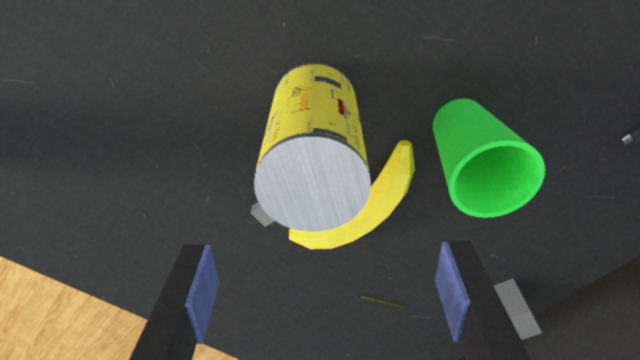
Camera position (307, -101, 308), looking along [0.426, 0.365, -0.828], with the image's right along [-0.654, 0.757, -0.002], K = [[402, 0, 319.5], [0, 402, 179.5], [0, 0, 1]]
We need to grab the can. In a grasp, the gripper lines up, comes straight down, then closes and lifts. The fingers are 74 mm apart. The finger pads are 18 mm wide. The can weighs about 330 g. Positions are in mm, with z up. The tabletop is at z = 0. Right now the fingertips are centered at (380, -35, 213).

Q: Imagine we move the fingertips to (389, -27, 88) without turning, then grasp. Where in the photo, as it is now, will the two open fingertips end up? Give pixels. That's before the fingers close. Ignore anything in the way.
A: (264, 126) and (386, 124)

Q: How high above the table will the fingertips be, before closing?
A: 88 mm

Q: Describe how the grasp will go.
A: A finger hits the can on the way in.

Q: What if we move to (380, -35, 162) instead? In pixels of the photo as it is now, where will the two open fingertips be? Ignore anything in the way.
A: (241, 179) and (410, 176)

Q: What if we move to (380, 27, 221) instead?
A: (352, 356) and (552, 354)

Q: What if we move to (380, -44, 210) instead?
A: (196, 246) and (420, 243)
